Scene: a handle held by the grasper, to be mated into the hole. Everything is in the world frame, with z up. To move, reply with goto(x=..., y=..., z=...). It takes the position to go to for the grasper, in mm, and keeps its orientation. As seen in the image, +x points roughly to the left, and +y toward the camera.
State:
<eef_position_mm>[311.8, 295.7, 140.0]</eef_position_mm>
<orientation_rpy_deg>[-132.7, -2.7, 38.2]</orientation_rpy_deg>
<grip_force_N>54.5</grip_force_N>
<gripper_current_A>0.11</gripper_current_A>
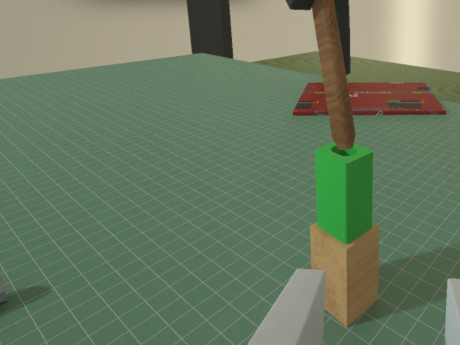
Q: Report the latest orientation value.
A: [-132.7, -2.7, 38.2]
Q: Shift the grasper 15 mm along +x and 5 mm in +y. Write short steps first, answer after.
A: Now at [311.8, 295.7, 140.0]
Move by [15.0, 5.0, 0.0]
x: 311.8 + 15.0 = 326.8
y: 295.7 + 5.0 = 300.7
z: 140.0 + 0.0 = 140.0
Final answer: goto(x=326.8, y=300.7, z=140.0)
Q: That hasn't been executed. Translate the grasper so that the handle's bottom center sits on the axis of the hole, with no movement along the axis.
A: goto(x=315.7, y=259.6, z=140.0)
